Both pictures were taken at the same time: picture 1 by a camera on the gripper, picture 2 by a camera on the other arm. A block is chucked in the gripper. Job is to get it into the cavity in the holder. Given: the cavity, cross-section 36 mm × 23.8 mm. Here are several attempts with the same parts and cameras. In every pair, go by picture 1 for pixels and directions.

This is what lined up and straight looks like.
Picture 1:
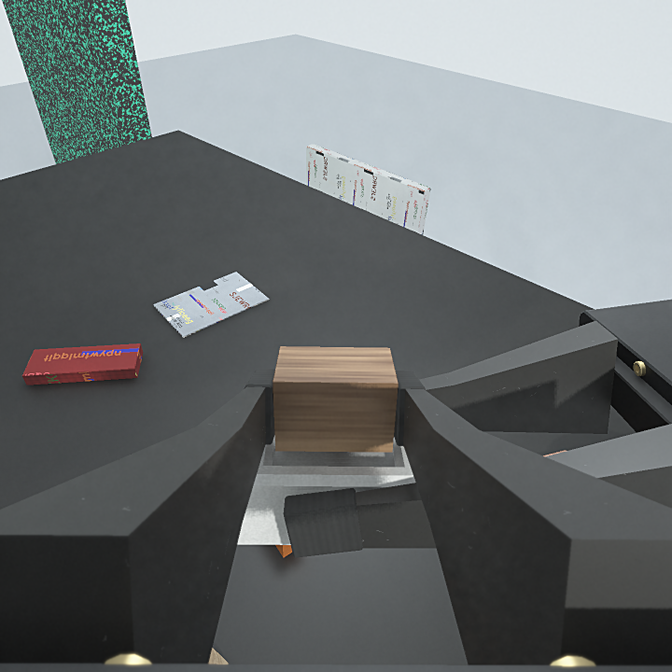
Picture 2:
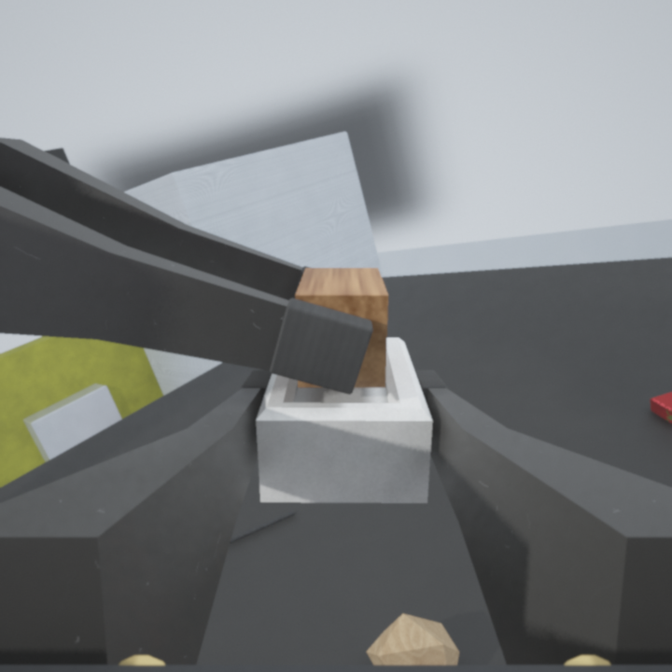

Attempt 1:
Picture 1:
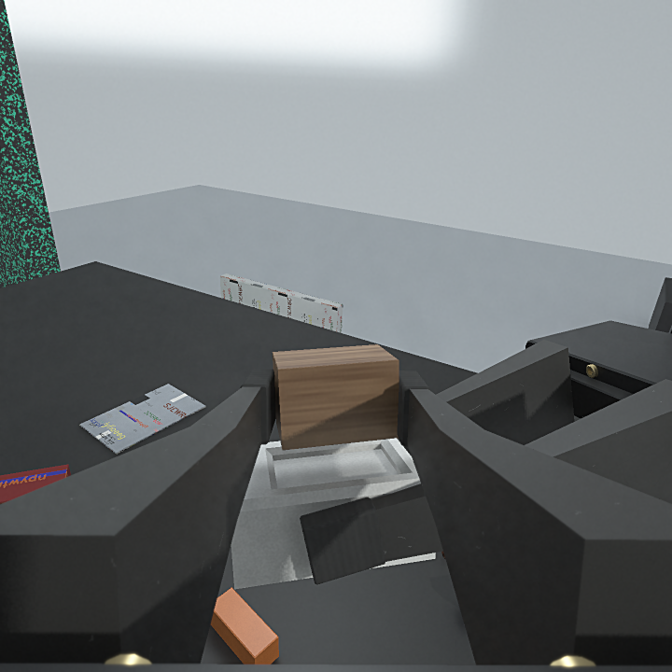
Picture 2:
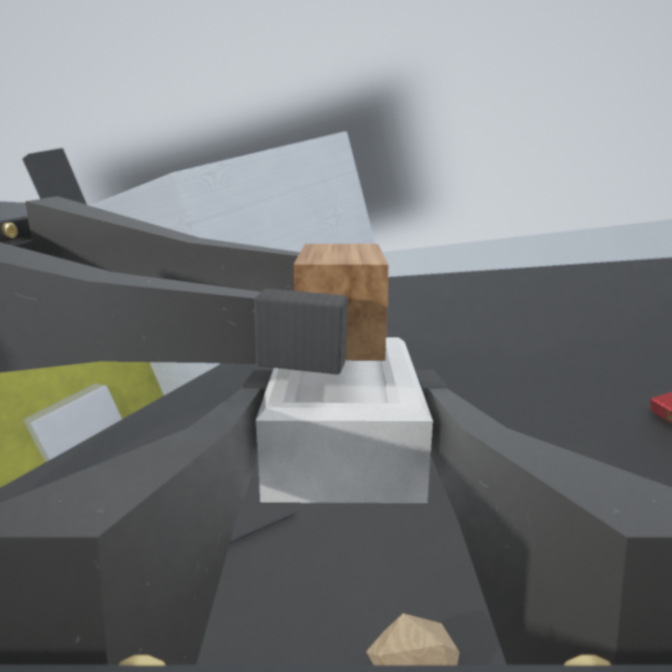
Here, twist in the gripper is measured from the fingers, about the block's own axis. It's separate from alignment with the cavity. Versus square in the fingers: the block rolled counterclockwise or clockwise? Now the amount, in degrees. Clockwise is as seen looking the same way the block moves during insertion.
Counterclockwise, 10°
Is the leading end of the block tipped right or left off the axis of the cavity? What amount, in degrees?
0°
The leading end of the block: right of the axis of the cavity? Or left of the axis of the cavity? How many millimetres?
Right, 0.4 mm
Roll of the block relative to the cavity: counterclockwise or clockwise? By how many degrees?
0°
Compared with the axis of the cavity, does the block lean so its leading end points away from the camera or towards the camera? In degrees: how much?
0°

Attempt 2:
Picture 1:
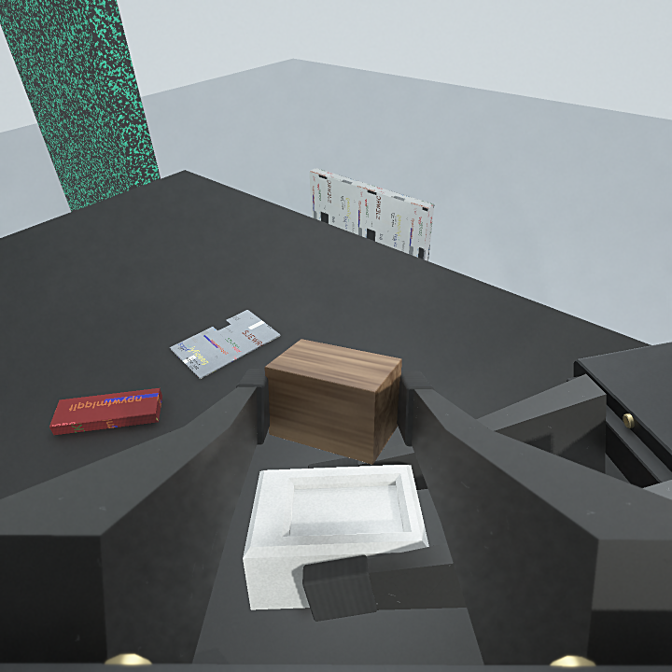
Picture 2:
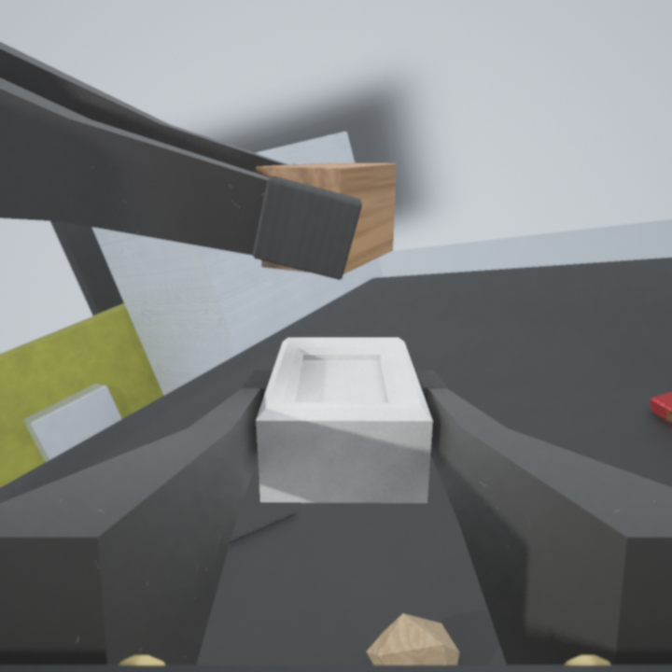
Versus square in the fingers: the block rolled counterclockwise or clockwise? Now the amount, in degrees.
Clockwise, 26°
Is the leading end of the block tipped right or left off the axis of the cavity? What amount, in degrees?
Left, 2°
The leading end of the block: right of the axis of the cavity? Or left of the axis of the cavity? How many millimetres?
Left, 2.3 mm
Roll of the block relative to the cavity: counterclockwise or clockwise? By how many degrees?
Clockwise, 26°
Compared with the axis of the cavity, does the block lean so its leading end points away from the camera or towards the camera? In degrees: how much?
0°

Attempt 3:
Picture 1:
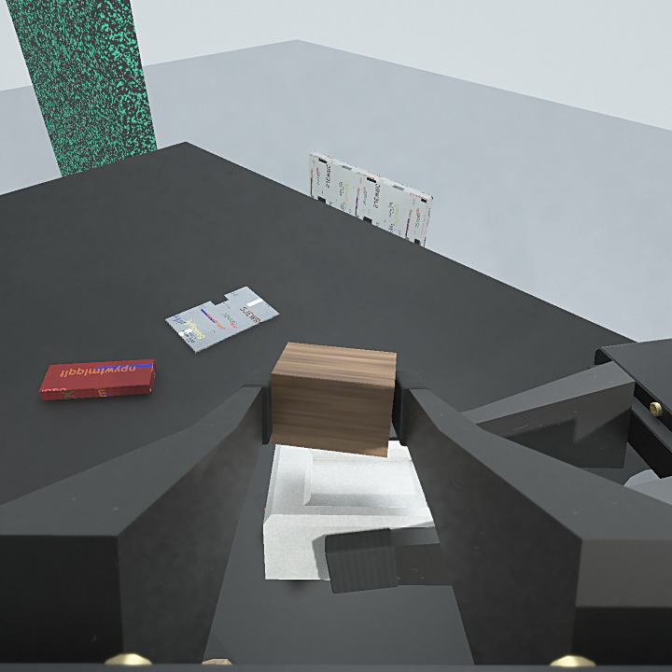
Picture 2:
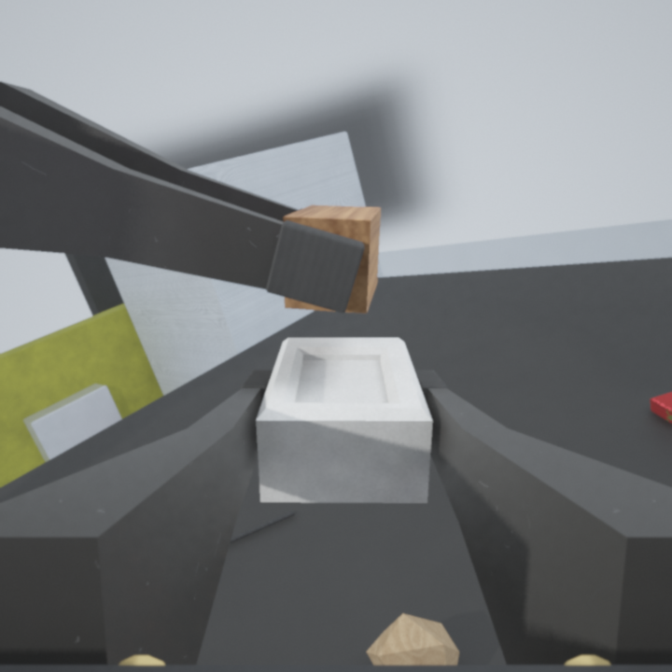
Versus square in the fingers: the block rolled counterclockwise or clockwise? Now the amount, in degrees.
Clockwise, 8°
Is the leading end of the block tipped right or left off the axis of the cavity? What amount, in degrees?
Left, 1°
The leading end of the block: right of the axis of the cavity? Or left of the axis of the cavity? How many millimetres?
Left, 11.2 mm
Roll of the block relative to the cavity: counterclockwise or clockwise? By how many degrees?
Clockwise, 8°
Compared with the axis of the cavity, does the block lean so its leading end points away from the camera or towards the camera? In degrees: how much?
Towards, 1°
